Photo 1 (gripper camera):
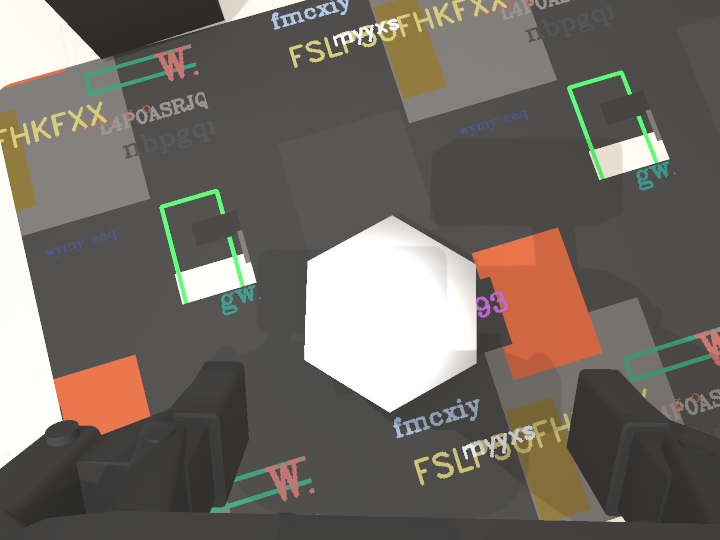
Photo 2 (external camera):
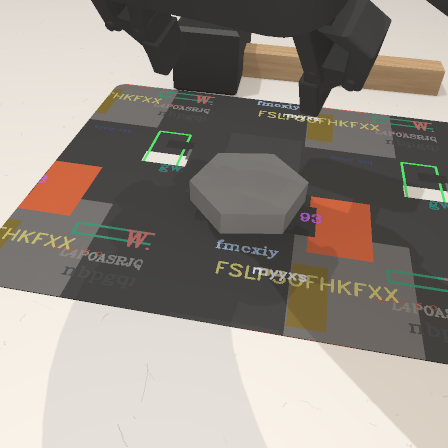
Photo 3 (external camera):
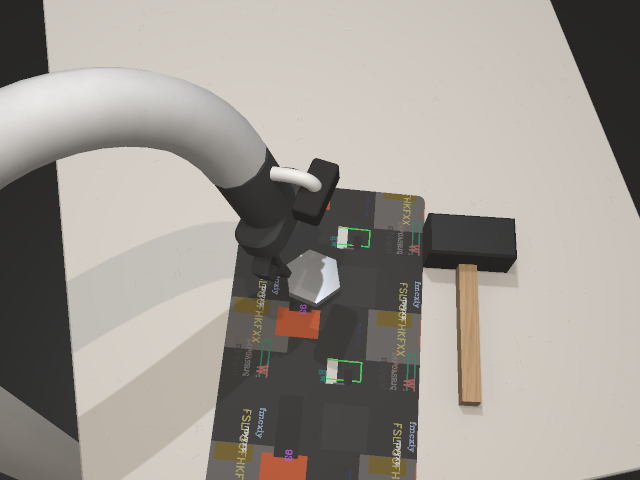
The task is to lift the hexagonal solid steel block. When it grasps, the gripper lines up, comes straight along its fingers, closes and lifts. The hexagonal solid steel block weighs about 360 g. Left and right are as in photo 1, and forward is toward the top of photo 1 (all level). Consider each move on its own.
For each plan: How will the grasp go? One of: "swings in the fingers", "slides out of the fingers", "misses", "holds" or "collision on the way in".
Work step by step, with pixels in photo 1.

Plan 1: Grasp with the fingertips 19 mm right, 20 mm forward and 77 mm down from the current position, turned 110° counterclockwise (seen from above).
Open fingertips: (411, 233) and (474, 409)
Their height above the table: 10 mm
Way in: a finger hits the hexagonal solid steel block at (413, 229).
Answer: collision on the way in

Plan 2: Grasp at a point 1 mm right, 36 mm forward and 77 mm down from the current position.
Open fingertips: (299, 274) and (482, 277)
Their height above the table: 10 mm
Way in: clear.
The fingers overlap it by 9 mm from their tips.
Width at the pads: 60 mm
Once gripped, the pads press on it head-on.
Weight: about 360 g
Center of mass: (389, 312)
The pads can hold that.
Answer: holds

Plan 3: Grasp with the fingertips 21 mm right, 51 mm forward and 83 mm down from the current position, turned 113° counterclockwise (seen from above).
Open fingertips: (409, 159) and (477, 320)
Their height above the table: 4 mm
Way in: a finger hits the hexagonal solid steel block at (475, 324).
Answer: collision on the way in

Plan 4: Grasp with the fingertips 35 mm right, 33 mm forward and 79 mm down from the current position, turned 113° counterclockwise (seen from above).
Open fingertips: (446, 200) and (518, 369)
Their height above the table: 8 mm
Way in: clear.
The fingers overlap it by 5 mm from their tips.
They meet a corner or a slope.
That's too steep for friction to hold.
Answer: slides out of the fingers

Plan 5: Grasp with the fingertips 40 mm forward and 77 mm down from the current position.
Open fingertips: (298, 264) and (481, 267)
Their height above the table: 10 mm
Way in: clear.
The fingers overlap it by 8 mm from their tips.
Width at the pads: 60 mm
Once gripped, the pads press on it head-on.
Weight: about 360 g
Center of mass: (389, 312)
The pads can hold that.
Answer: holds
